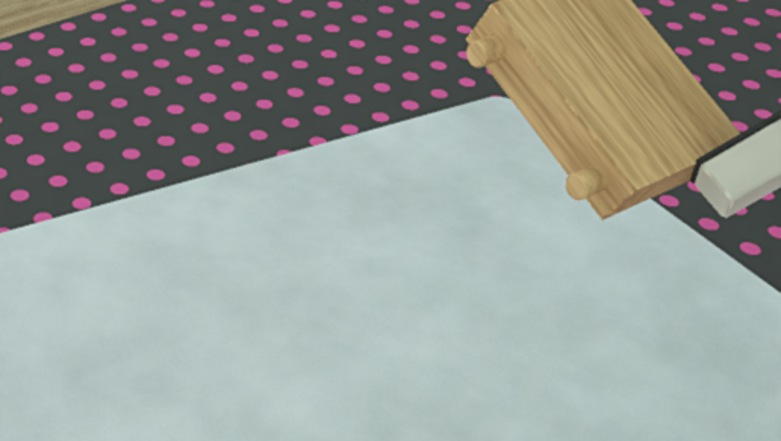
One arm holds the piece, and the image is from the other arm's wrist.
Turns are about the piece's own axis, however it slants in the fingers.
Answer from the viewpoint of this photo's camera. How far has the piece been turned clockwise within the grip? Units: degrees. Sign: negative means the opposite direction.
7
